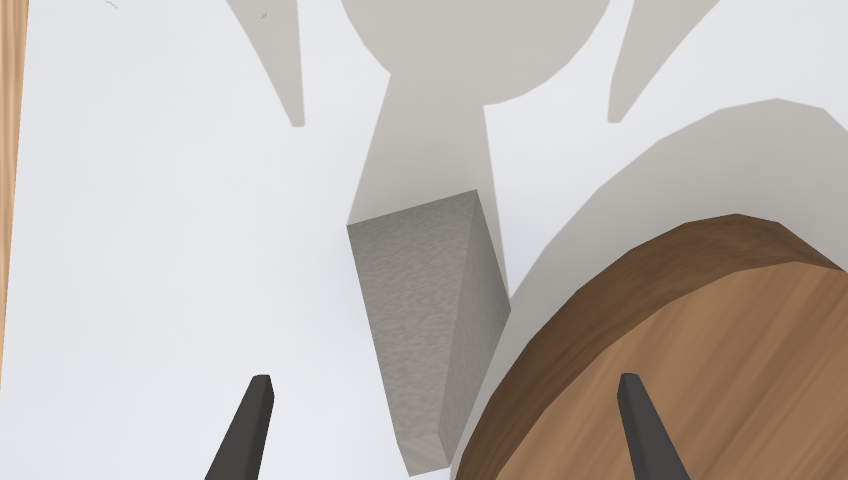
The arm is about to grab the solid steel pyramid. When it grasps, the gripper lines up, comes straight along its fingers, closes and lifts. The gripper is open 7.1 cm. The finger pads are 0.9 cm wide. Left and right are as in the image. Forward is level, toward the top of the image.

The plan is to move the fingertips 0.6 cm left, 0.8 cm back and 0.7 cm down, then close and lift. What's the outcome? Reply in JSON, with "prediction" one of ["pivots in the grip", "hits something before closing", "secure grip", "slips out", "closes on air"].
{"prediction": "slips out"}
